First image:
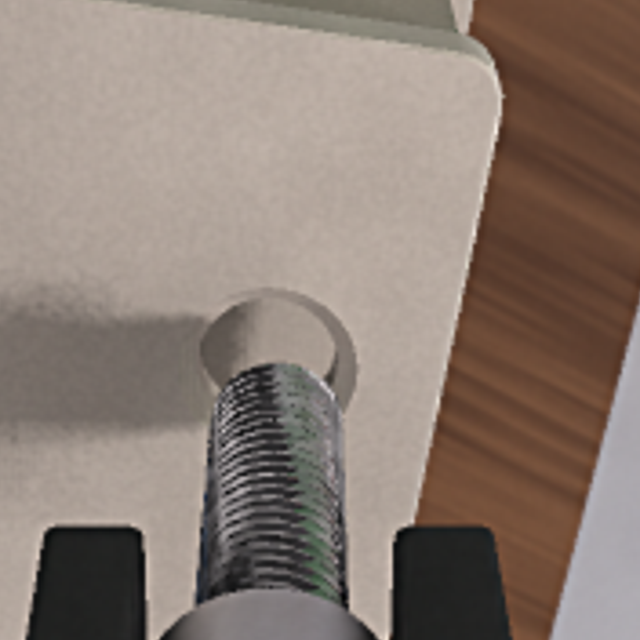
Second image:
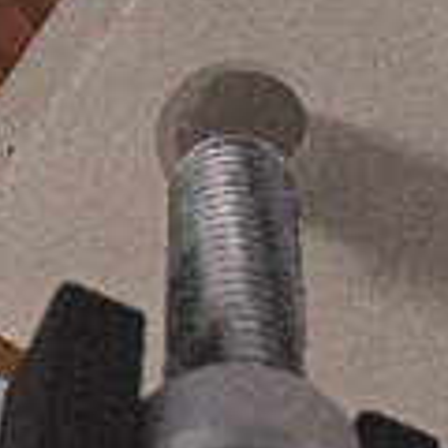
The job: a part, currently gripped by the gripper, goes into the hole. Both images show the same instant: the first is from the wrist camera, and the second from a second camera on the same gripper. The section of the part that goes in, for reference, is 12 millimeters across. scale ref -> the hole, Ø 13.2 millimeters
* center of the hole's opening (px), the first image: (267, 371)
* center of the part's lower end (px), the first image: (276, 419)
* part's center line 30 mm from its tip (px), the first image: (272, 590)
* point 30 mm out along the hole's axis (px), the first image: (267, 533)
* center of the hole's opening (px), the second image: (242, 141)
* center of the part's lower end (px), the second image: (233, 189)
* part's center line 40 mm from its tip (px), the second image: (236, 430)
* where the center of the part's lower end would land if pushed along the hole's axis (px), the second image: (232, 141)
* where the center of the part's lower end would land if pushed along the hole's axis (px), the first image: (276, 367)

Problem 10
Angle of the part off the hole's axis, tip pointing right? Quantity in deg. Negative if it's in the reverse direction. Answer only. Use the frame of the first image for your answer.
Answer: 1

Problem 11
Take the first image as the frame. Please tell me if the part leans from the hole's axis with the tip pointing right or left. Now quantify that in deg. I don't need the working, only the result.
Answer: right, 1°

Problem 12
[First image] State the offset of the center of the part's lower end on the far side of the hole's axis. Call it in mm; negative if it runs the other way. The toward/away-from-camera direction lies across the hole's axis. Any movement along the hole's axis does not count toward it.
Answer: -0.4
